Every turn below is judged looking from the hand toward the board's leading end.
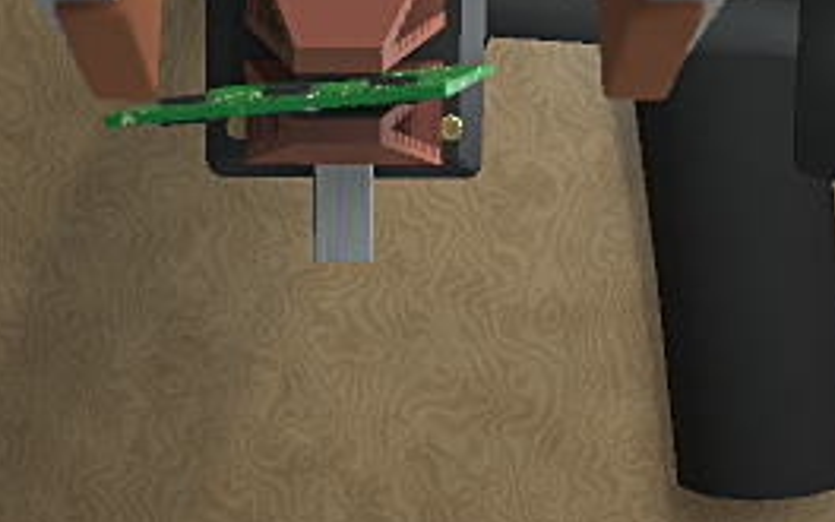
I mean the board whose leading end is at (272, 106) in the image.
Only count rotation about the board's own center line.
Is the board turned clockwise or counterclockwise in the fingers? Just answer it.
Clockwise

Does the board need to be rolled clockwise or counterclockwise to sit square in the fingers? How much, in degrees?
Counterclockwise, 7°
